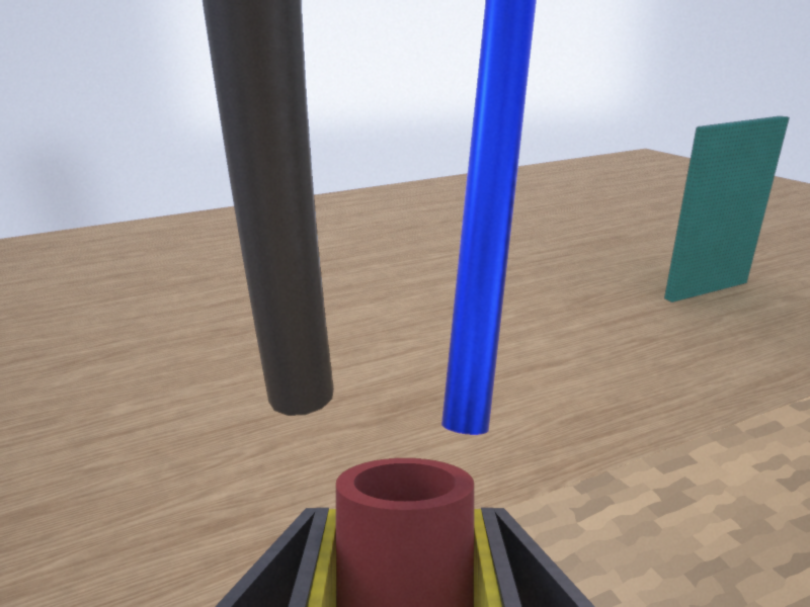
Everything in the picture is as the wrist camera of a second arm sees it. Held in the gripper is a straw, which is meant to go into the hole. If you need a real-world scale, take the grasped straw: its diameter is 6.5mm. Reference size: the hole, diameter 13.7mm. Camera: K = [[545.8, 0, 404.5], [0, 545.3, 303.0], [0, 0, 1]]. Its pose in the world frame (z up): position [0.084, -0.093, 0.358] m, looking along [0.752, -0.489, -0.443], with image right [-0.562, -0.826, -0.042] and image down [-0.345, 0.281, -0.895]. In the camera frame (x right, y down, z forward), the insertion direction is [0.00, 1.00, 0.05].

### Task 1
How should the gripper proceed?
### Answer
Swing the straw's back end 5.5° left, pivoting on its leading end. Move the straw 8.1 mm left. Then guide it straight in.
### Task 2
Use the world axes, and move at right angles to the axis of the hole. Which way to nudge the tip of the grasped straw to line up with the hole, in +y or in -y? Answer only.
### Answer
+y
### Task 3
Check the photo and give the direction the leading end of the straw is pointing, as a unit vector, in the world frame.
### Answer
[-0.22, 0.31, -0.92]
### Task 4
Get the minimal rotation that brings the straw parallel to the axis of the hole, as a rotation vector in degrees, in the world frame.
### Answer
[-3, 5, 2]
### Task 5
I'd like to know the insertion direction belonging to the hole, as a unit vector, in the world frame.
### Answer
[-0.31, 0.26, -0.92]
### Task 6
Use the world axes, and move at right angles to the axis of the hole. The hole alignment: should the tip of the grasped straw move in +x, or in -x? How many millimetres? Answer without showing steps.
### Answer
+x, 3.5 mm
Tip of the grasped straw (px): [465, 426]
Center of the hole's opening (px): [404, 480]
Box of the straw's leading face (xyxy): [441, 419, 488, 434]
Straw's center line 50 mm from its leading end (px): [505, 48]
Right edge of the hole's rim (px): [456, 481]
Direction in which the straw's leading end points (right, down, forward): [-0.09, 0.99, 0.09]
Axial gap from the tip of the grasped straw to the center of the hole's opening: 6.9 mm
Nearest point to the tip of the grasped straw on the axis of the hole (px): [404, 429]
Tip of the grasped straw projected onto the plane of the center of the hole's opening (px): [464, 476]
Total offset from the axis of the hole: 8.3 mm
